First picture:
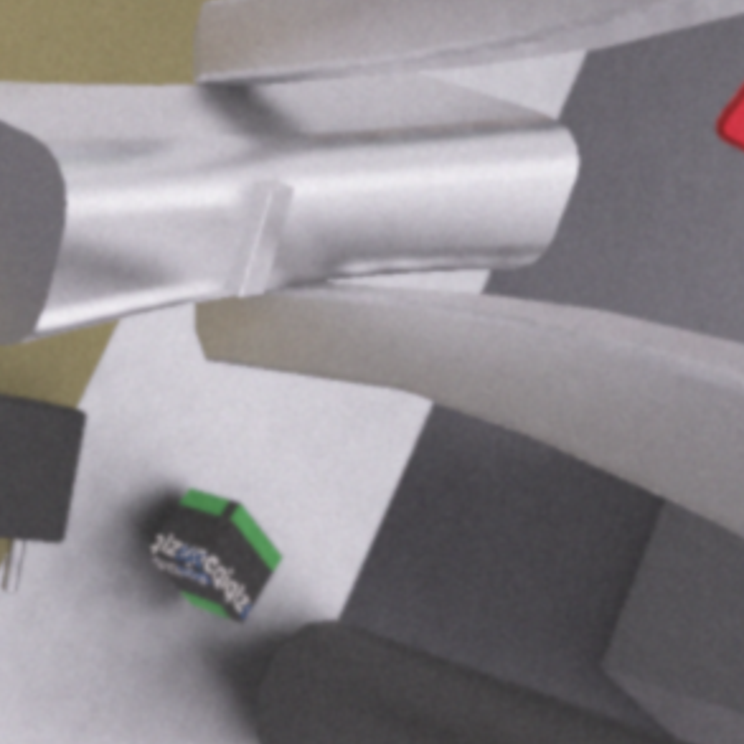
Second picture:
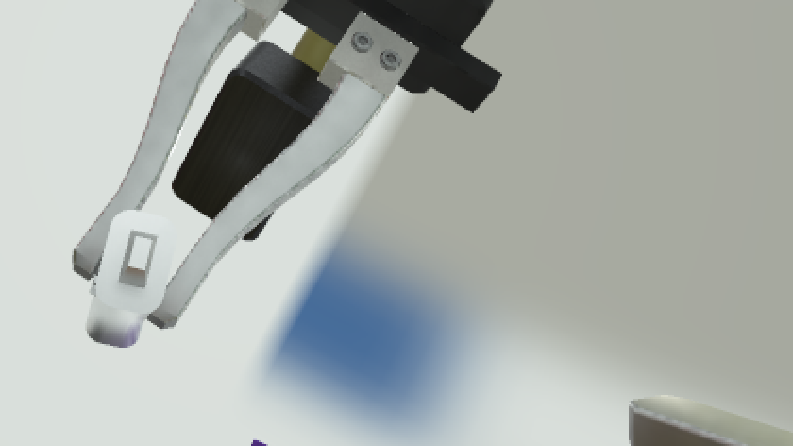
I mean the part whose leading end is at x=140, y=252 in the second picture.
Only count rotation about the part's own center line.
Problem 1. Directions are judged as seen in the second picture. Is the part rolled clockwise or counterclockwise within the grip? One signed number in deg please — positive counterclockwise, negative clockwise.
20.7
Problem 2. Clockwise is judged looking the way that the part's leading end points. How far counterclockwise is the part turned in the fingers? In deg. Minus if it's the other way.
-20.7
